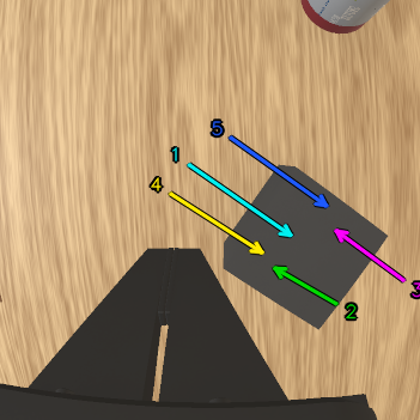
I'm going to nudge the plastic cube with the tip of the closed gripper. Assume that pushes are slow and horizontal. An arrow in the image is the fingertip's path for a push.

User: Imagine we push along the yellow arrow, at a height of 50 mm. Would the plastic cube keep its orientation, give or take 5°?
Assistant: No
